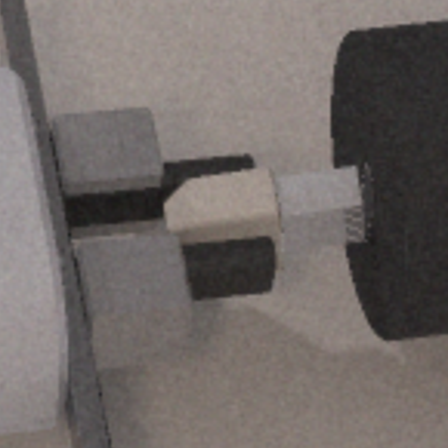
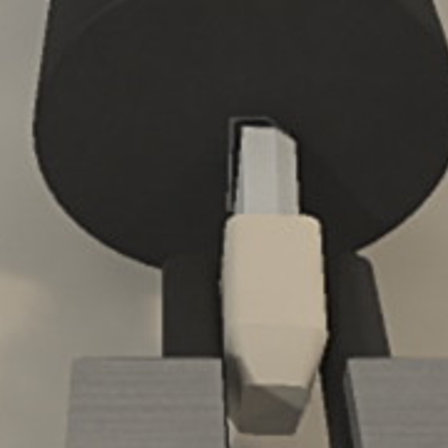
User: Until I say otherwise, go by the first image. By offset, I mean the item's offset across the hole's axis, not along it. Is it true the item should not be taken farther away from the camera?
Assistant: No
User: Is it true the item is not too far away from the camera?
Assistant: Yes
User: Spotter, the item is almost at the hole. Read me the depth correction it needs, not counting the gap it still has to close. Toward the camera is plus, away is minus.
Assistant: -2 mm
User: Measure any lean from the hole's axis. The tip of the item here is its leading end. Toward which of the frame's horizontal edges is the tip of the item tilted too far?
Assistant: Toward the top edge
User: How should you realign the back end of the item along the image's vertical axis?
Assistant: Tilt it up
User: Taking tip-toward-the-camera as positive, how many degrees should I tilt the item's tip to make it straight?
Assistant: -7.5 degrees
